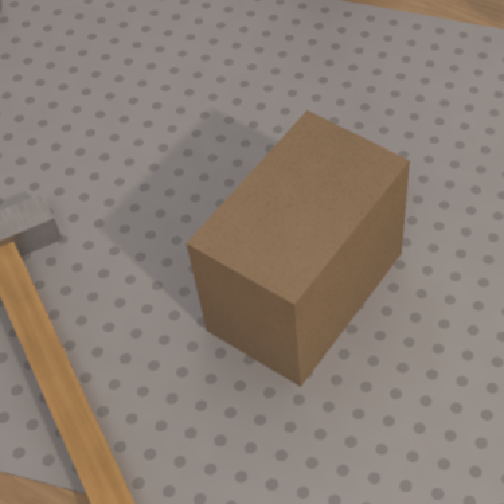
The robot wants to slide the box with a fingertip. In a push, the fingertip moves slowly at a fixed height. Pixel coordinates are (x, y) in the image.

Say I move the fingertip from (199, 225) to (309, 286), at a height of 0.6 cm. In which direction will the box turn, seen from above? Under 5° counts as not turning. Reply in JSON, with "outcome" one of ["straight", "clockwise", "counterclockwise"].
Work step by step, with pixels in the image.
In the image, it goes mostly right.
The center of mass is at (303, 249). Projected to the push's height, it's at (306, 286).
The push's line passes through the center of mass.
Pushing right, through the center of mass, slides it with almost no turn.
Answer: {"outcome": "straight"}
